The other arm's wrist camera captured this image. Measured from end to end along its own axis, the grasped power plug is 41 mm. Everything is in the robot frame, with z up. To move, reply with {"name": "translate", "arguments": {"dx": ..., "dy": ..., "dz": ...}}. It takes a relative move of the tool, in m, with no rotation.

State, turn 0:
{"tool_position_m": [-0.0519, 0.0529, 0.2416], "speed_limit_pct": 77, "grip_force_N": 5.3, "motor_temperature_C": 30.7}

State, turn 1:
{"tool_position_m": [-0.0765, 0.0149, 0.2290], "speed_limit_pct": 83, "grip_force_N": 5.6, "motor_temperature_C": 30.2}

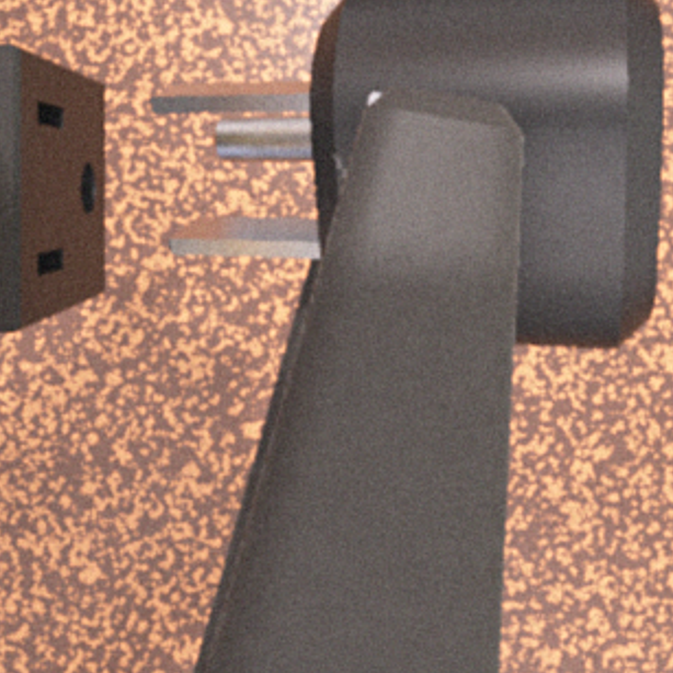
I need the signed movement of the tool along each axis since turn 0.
[-0.0246, -0.0380, -0.0126]

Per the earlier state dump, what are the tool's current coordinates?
[-0.0765, 0.0149, 0.2290]

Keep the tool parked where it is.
{"name": "translate", "arguments": {"dx": 0.0000, "dy": 0.0000, "dz": 0.0000}}

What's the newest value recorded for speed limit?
83%
